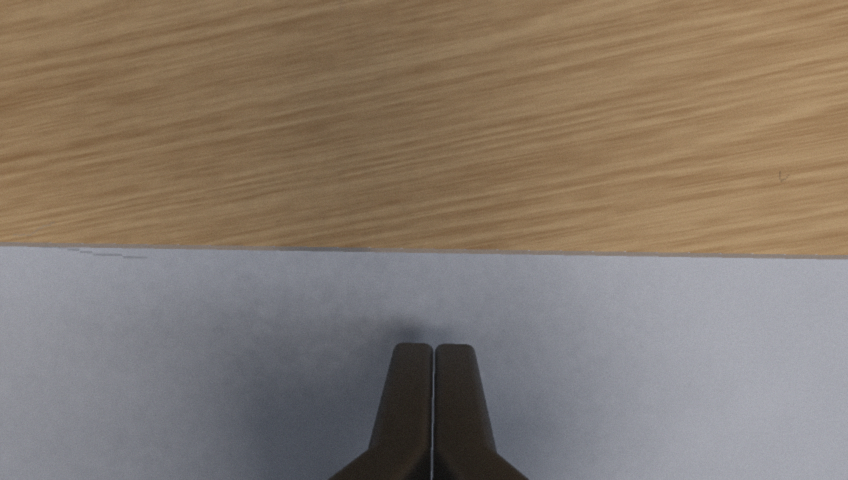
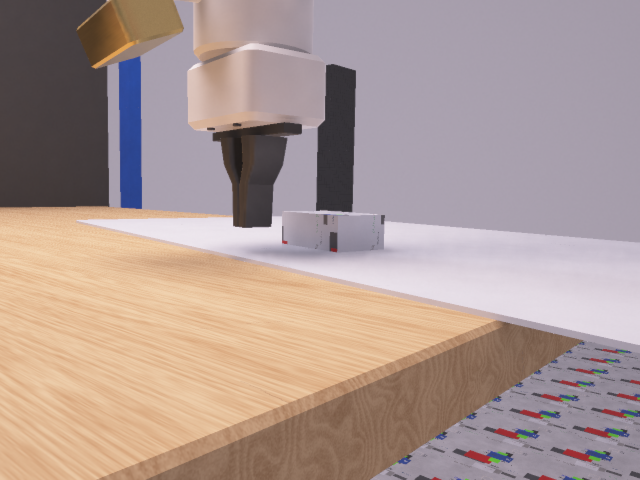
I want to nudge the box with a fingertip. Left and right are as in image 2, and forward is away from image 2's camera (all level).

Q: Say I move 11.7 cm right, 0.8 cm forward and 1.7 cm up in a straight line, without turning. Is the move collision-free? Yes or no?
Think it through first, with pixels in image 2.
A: Path of the gripper's tip: (252, 226) to (433, 204)
Height above the table: 1.6 cm to 3.2 cm
After 4.1 cm, a finger hits the box at (330, 214).
Answer: No
